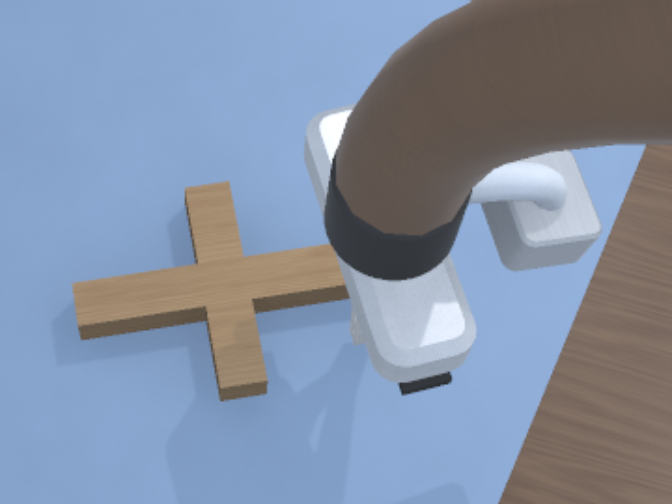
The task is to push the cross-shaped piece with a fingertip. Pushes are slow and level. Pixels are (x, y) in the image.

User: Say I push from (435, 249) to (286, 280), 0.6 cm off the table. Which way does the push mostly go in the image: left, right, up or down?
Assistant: left

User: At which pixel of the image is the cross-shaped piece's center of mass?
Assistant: (224, 289)

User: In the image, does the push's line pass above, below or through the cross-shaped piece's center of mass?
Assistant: Through it

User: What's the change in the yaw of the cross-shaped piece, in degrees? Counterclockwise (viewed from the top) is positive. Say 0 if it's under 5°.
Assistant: 0
